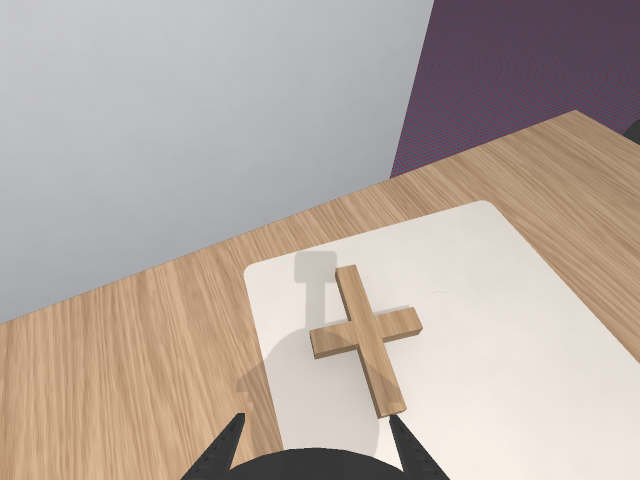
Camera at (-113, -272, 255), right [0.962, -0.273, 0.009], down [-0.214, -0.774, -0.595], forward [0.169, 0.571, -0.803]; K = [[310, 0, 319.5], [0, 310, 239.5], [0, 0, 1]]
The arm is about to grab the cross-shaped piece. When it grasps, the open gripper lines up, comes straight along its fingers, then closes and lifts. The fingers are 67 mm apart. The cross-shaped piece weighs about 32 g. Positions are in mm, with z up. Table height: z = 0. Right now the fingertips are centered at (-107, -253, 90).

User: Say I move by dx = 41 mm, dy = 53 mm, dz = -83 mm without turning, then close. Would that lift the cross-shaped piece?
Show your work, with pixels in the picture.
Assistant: Open fingertips: (307, 342) and (391, 343)
Their height above the table: 7 mm
Way in: clear.
The fingers overlap it by 13 mm from their tips.
Width at the pads: 57 mm
Once gripped, the pads press on it about 15° from head-on.
Weight: about 32 g
Center of mass: (365, 332)
The pads can hold that.
Answer: Yes.
